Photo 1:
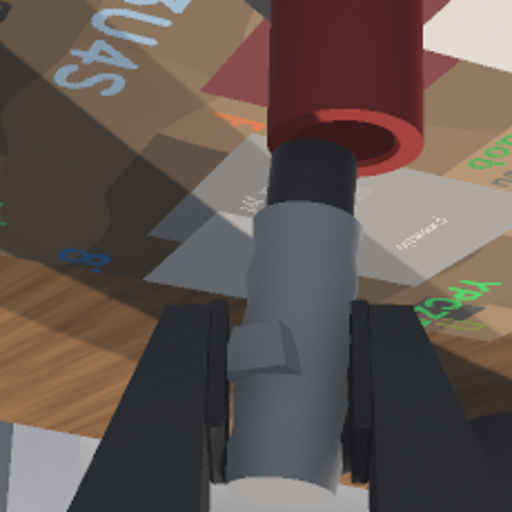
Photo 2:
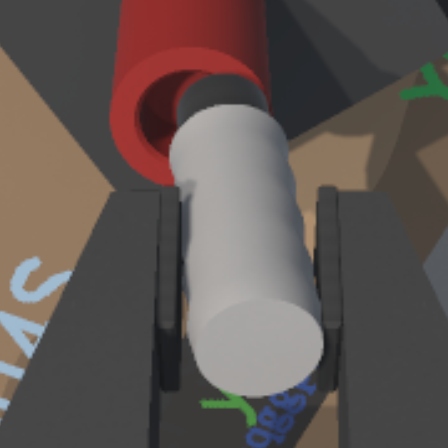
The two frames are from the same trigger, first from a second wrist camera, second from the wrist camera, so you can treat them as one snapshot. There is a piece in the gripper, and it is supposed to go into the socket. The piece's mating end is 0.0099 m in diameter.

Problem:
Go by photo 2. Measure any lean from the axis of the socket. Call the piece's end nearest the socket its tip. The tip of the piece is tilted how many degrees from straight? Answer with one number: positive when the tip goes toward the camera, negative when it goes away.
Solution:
+4°
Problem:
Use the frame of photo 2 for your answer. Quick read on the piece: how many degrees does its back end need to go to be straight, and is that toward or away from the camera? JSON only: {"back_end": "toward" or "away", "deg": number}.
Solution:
{"back_end": "toward", "deg": 4}
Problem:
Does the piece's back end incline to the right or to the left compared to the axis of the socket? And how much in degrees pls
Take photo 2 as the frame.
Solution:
right, 4 deg
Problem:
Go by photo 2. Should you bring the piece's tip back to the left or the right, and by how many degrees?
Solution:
The right, 4°
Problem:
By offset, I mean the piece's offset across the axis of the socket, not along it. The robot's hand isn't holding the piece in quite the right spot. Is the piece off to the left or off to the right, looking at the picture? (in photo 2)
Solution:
It's off to the right.
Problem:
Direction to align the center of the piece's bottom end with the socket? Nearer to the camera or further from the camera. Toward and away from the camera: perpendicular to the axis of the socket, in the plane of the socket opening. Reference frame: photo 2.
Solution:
further
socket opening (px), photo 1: (345, 145)
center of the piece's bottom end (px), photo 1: (314, 159)
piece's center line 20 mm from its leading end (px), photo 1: (298, 321)
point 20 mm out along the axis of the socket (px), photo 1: (343, 312)
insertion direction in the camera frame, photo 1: [0.02, -0.96, 0.28]
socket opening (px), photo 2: (191, 120)
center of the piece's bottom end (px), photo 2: (222, 110)
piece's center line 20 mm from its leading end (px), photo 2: (239, 219)
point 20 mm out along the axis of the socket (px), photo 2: (189, 218)
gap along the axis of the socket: 1.0 mm
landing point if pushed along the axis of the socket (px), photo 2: (222, 106)
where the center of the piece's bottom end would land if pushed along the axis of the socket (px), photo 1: (314, 151)
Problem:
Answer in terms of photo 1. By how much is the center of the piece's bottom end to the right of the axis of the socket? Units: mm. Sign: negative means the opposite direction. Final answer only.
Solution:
-3.4
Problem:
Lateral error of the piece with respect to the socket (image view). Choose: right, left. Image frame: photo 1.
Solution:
Left
